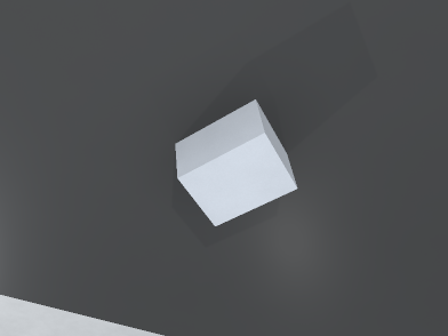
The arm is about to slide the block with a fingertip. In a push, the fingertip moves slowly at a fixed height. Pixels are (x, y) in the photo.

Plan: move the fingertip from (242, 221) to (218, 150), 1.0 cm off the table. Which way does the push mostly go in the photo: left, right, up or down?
up

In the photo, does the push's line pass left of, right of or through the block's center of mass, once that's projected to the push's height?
Left of it

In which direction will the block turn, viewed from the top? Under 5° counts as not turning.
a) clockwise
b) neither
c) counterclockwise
a
